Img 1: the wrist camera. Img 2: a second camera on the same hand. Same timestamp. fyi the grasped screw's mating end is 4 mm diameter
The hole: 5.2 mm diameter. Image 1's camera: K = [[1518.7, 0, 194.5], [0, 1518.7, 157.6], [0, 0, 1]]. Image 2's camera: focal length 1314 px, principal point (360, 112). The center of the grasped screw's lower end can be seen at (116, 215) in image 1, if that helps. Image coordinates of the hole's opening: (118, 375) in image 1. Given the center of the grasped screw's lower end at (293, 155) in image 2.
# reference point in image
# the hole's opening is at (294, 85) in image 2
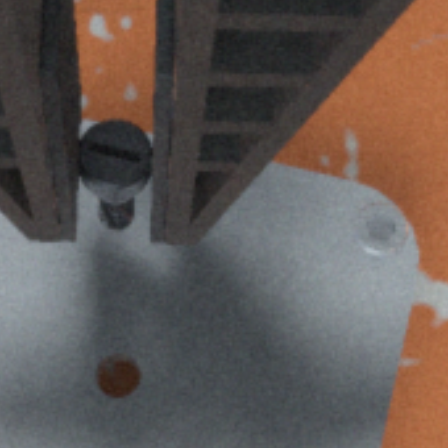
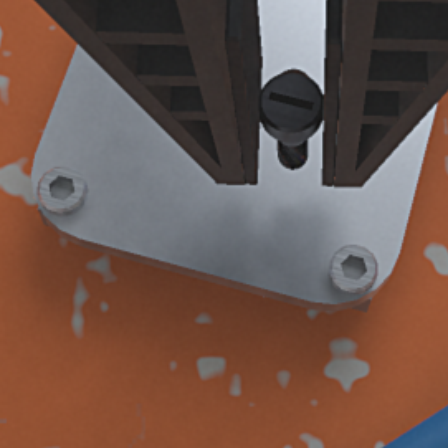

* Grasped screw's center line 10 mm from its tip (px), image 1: (115, 184)
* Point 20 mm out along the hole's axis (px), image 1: (105, 338)
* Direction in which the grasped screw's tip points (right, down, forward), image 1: [-0.04, 0.36, 0.93]
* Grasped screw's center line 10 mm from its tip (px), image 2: (292, 128)
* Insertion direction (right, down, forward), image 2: [-0.09, 0.39, 0.92]
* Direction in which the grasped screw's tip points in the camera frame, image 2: [-0.04, 0.36, 0.93]
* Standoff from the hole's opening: 12.5 mm
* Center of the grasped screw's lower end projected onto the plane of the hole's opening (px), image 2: (289, 188)
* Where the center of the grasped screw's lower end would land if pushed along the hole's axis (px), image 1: (123, 245)

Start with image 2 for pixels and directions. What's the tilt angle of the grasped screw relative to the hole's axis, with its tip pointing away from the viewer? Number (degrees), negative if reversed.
+2.3

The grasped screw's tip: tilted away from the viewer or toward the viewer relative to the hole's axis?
Away

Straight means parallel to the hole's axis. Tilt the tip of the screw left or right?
Left

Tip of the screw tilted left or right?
Right

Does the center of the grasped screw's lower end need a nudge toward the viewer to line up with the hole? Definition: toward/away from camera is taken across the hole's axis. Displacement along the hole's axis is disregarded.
No

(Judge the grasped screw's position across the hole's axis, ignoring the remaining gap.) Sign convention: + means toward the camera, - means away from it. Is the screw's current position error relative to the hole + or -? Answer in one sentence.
The error is +.

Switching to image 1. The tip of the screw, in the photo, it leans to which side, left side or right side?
left

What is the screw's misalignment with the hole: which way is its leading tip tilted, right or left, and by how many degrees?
Left, 3.1 degrees
